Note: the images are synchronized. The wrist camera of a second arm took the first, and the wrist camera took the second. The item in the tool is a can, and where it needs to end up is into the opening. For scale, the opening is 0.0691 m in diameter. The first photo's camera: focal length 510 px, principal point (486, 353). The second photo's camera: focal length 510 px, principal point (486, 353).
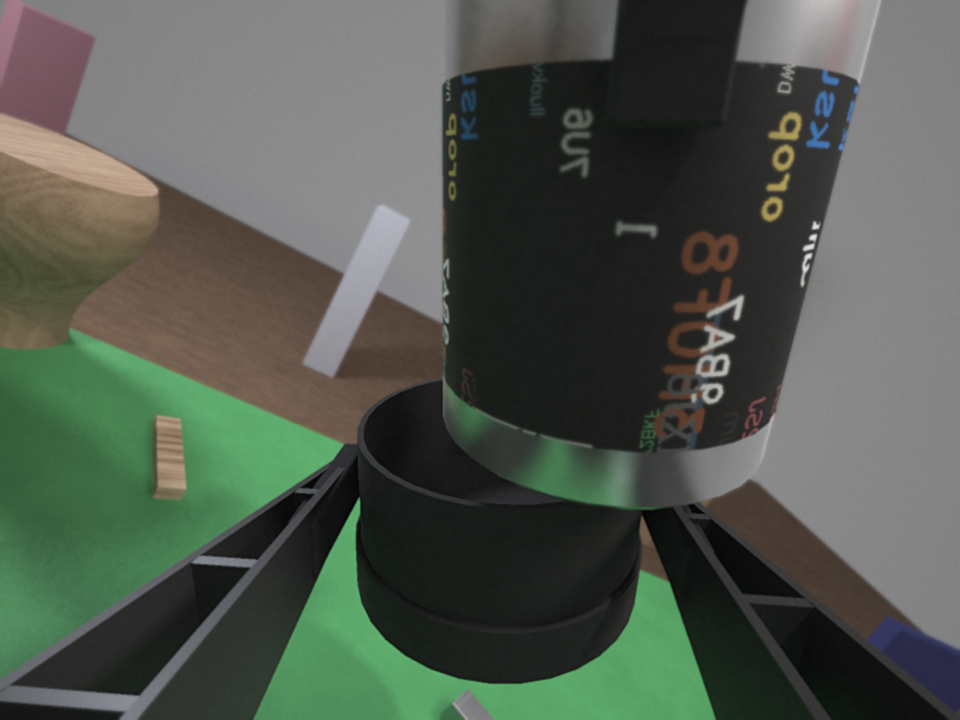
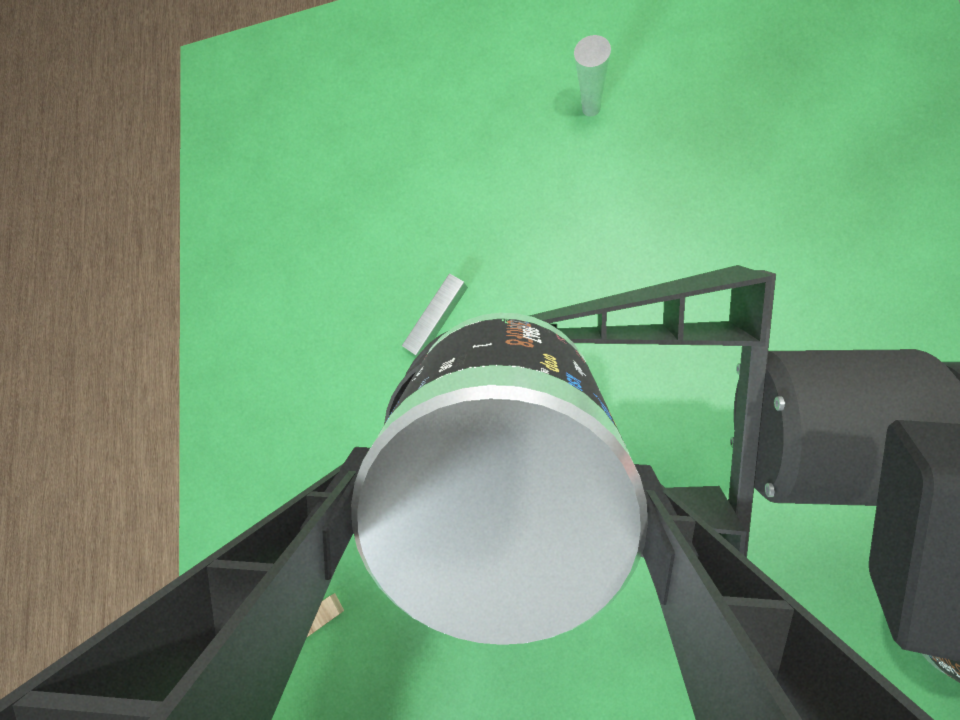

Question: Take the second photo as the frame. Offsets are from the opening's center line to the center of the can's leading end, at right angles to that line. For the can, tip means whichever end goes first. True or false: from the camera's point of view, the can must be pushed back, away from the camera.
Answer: True
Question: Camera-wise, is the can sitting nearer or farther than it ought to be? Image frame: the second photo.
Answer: nearer
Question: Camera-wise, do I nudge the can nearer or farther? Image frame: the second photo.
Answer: farther
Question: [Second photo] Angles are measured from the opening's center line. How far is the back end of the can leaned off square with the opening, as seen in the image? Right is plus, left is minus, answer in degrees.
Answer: 3°
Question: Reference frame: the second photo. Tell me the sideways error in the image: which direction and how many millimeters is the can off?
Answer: Right, 8 mm
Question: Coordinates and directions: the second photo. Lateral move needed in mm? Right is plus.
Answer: -8 mm
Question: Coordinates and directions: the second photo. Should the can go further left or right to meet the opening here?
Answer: left
